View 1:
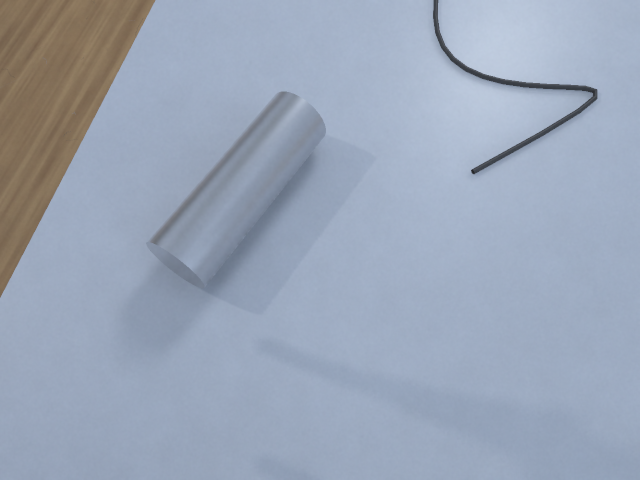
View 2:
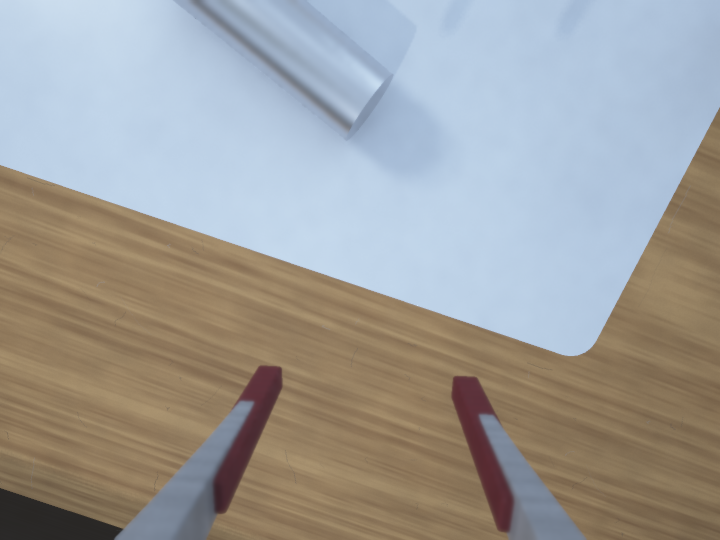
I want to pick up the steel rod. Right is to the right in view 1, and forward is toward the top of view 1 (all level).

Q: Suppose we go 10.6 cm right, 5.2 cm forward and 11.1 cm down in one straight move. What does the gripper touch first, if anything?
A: The steel rod
